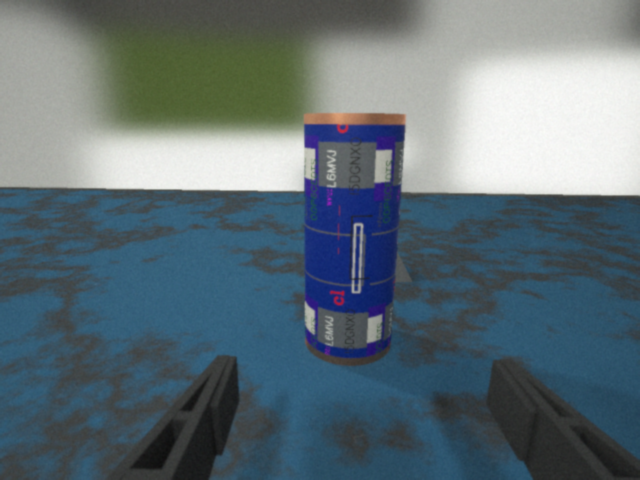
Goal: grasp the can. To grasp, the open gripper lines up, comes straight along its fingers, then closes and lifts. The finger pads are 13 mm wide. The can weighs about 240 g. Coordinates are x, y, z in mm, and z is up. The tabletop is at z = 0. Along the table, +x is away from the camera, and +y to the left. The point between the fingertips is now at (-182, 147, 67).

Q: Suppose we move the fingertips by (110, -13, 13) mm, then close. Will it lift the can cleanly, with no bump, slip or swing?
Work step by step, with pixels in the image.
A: Open fingertips: (305, 223) and (426, 224)
Their height above the table: 80 mm
Way in: clear.
The fingers overlap it by 9 mm from their tips.
They meet a corner or a slope.
That's too steep for friction to hold.
Answer: No.
